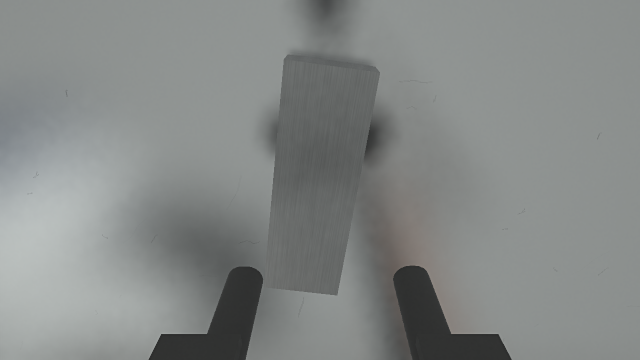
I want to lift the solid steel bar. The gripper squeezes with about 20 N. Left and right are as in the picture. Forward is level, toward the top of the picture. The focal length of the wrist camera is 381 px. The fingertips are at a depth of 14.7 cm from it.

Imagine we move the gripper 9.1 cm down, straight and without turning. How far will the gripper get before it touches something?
About 5.2 cm
